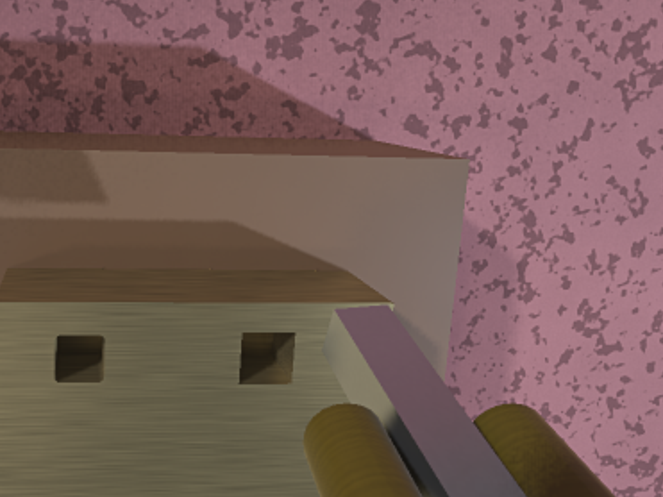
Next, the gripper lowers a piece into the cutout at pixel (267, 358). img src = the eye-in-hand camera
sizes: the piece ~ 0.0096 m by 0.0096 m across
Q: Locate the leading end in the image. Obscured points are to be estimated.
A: (352, 325)
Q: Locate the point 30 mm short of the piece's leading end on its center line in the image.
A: (456, 490)
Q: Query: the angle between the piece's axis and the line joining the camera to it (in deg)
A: 52°
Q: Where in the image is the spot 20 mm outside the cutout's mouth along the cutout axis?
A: (302, 411)
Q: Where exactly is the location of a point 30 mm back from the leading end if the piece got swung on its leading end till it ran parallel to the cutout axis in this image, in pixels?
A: (454, 416)
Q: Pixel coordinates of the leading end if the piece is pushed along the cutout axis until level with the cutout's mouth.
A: (321, 297)
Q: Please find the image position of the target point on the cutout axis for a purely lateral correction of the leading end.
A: (291, 394)
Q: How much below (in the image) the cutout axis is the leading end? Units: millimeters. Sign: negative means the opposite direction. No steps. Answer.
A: -12.0
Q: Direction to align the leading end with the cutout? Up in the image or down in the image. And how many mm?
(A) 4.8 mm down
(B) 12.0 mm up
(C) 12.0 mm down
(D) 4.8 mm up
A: C
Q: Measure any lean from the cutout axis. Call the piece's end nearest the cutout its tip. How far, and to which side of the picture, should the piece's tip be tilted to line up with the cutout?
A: 5° to the right
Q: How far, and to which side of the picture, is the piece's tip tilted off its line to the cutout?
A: 5° to the left
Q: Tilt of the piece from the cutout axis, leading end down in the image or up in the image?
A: Up
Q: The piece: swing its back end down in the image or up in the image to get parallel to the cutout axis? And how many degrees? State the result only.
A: Up, 23°
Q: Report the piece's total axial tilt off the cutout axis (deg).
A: 24°
